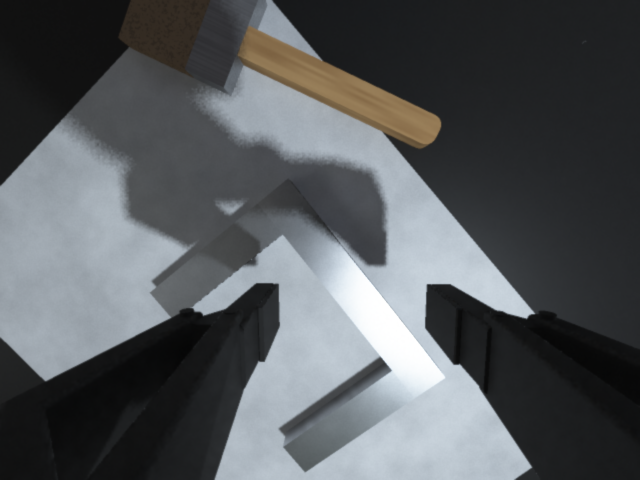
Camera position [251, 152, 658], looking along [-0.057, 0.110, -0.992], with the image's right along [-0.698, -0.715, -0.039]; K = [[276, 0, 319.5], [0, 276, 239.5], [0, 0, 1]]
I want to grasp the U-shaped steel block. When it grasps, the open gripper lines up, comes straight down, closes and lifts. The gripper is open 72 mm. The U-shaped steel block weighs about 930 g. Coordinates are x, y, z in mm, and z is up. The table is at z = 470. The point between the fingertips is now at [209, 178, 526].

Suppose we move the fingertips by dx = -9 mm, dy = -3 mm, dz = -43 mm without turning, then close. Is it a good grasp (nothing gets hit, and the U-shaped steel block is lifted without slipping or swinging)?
No.
